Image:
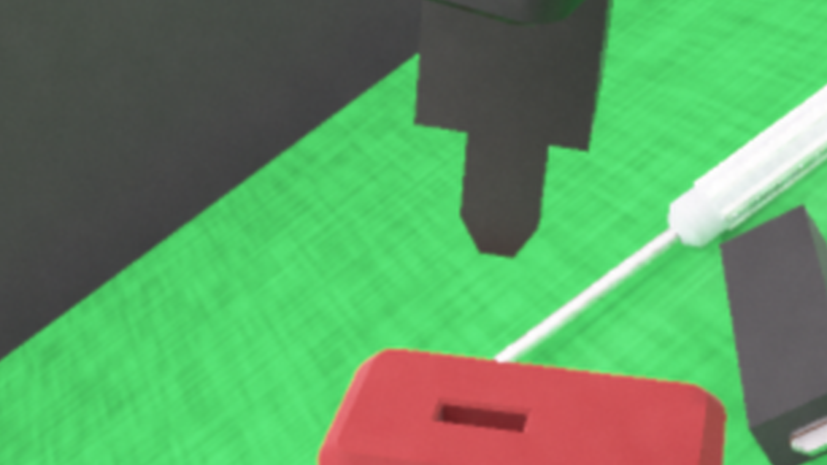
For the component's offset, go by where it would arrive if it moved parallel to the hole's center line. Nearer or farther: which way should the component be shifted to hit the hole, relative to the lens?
Nearer
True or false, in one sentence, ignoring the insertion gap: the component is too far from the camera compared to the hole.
True, it is too far from the camera.
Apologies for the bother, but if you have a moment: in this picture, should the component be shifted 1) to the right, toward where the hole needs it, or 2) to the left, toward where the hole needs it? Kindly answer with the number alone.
2
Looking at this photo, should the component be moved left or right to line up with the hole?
It should be moved left.
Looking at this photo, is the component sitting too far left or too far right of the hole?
It's sitting too far right.
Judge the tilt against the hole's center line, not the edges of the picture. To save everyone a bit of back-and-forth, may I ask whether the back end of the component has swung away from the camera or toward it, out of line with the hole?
Toward
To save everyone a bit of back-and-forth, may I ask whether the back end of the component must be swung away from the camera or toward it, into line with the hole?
Away
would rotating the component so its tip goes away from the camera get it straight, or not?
no
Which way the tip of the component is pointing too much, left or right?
It points too much to the left.
